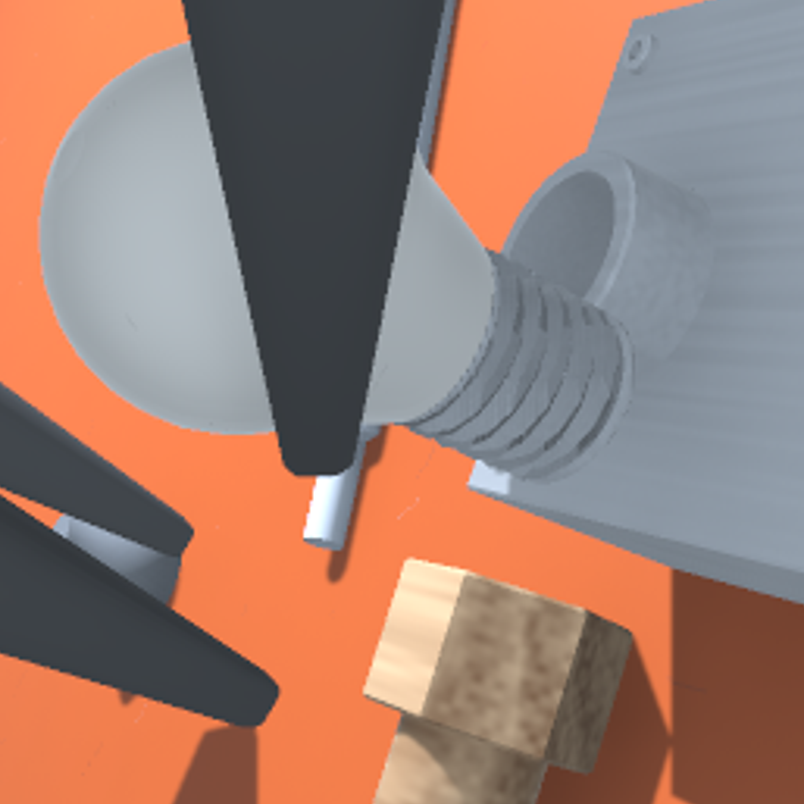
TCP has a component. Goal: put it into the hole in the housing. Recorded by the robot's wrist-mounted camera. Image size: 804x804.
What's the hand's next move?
Tilt the component's back end 3° toward the bottom of the picture and 7° to the far side, pivoting on its leading end. Shift the component 12 mm toward the top of the picture and 20 mm to the far side. Then guide it straight in.
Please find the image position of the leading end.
(567, 397)
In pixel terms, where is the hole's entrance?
(555, 254)
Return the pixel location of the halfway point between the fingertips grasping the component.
(305, 328)
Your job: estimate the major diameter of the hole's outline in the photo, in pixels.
182 px
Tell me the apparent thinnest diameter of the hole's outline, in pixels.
89 px
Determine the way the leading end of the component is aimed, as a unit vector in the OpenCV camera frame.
[0.83, 0.34, 0.45]
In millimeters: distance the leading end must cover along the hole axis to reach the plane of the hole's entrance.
4 mm
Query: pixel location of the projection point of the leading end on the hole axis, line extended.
(523, 239)
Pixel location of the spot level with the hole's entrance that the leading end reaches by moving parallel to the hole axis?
(603, 412)
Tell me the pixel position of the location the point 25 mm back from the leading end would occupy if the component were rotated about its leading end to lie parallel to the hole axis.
(327, 296)
